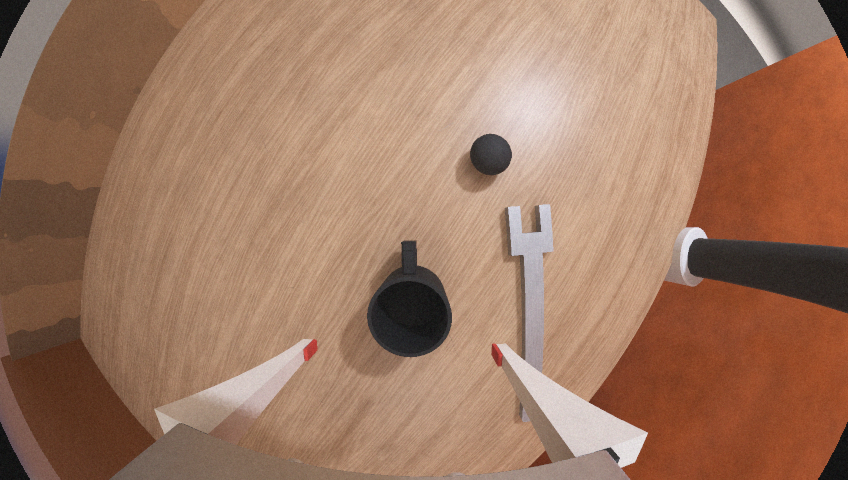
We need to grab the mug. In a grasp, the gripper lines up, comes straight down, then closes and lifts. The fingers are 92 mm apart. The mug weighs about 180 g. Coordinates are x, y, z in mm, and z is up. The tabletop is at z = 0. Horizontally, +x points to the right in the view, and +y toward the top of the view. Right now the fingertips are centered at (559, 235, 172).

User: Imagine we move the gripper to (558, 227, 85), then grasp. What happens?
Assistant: The fingers miss it, and close on air.
